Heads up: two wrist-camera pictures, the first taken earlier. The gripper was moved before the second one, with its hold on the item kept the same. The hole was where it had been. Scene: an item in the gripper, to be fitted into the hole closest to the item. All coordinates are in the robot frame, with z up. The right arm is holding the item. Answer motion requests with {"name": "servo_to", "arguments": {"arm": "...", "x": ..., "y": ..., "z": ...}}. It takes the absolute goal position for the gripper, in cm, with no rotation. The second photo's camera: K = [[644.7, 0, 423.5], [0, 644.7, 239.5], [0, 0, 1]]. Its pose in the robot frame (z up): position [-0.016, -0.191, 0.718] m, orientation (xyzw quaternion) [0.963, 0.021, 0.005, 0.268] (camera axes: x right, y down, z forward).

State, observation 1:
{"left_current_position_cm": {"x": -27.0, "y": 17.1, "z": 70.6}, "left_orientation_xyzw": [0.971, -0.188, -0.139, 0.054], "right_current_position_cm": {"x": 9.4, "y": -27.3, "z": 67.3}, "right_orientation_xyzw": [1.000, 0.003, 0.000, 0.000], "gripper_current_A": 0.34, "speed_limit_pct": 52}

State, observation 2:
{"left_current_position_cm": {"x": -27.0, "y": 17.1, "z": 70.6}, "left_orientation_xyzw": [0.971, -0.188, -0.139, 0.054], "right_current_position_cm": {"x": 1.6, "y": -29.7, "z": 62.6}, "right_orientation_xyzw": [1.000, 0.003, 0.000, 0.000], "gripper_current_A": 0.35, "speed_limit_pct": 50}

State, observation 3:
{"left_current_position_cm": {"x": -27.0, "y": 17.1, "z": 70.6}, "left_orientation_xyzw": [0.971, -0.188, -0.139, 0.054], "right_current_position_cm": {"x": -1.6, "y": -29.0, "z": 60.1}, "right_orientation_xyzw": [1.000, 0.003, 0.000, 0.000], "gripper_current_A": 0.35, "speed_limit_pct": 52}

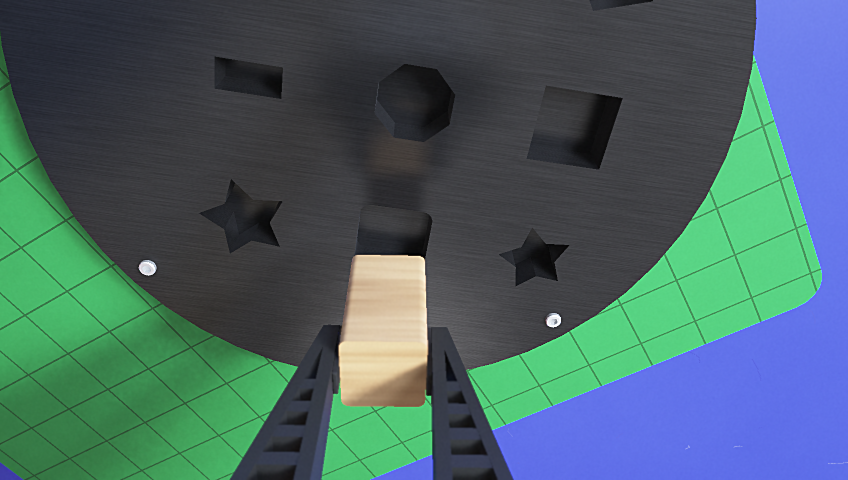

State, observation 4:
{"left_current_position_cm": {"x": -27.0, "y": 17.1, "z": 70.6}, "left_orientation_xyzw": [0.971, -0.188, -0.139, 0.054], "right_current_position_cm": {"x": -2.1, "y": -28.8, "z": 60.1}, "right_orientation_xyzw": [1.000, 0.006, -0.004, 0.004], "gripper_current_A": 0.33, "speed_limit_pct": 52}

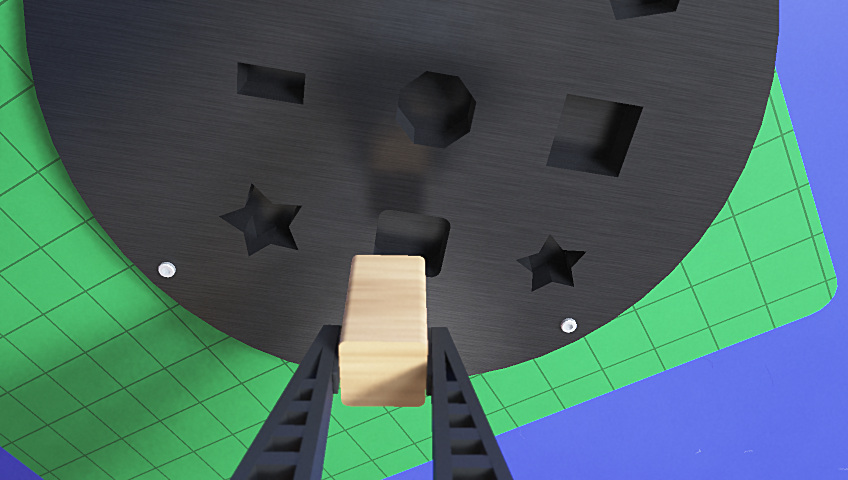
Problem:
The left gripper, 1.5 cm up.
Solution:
{"name": "servo_to", "arguments": {"arm": "left", "x": -27.0, "y": 17.1, "z": 72.1}}

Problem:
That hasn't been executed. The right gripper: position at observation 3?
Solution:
{"x": -1.6, "y": -29.0, "z": 60.1}
